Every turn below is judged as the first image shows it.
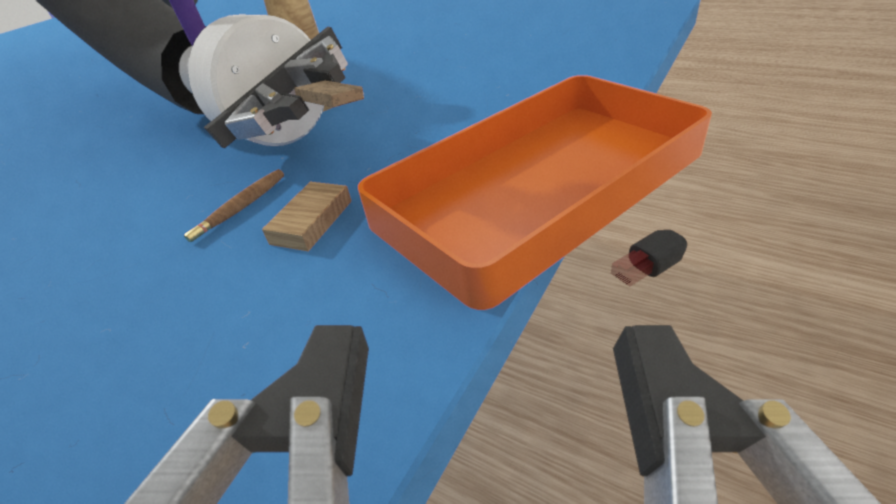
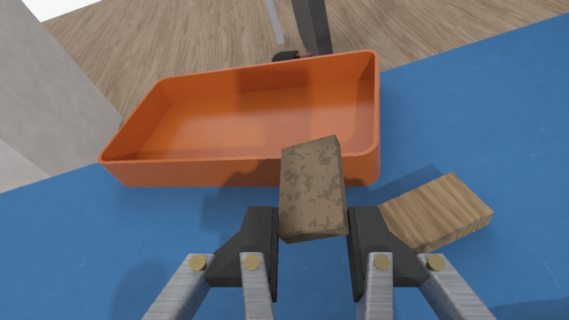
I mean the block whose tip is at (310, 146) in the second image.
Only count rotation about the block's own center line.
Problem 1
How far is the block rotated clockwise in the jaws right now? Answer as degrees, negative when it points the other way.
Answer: 24
